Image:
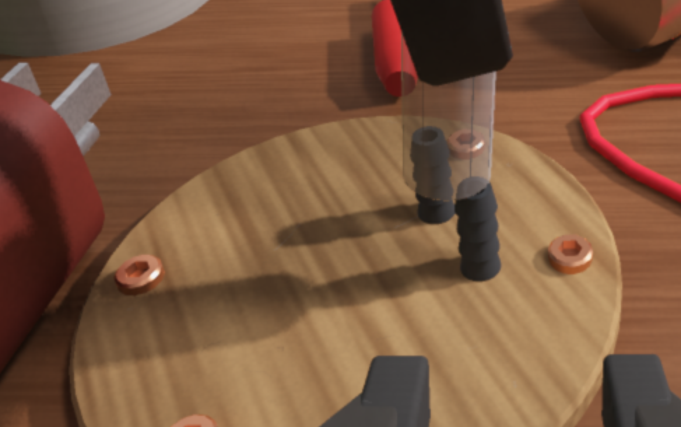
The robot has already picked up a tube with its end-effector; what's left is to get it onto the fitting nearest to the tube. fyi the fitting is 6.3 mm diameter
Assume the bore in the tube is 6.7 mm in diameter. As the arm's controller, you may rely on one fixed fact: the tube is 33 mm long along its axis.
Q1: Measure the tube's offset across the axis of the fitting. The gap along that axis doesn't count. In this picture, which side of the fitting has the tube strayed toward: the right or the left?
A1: It has strayed toward the left.
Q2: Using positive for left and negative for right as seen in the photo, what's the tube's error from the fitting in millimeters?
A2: +3.6 mm
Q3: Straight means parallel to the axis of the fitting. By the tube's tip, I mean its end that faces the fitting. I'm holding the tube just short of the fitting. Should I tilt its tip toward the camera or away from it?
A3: Away from the camera.
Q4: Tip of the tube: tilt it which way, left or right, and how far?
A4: 6° to the right
